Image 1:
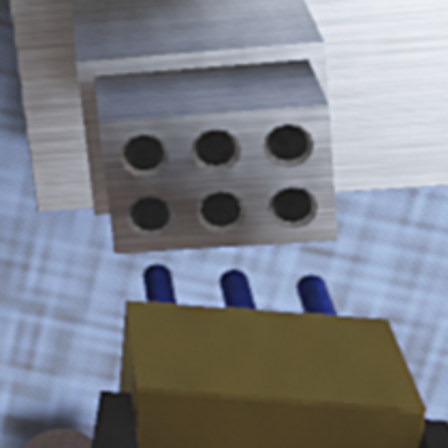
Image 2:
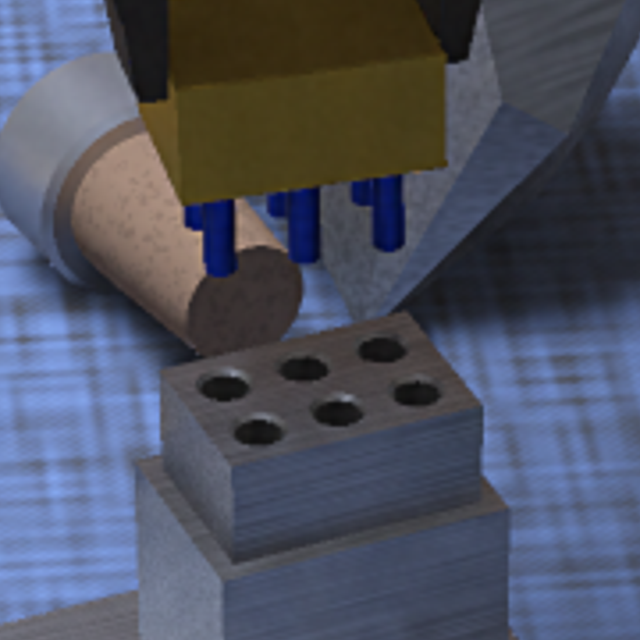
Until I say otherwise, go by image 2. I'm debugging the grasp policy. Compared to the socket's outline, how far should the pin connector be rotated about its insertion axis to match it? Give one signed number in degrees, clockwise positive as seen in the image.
-9°
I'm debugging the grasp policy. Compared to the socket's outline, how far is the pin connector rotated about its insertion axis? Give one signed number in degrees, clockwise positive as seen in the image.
9°
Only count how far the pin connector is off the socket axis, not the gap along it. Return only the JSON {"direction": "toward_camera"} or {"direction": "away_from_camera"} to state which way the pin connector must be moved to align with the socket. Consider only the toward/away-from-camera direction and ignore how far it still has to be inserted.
{"direction": "toward_camera"}
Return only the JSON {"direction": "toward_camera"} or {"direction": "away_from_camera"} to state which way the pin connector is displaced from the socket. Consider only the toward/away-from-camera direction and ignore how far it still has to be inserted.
{"direction": "away_from_camera"}
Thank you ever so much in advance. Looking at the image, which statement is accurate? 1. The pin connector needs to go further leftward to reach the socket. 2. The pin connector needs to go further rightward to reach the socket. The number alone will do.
2
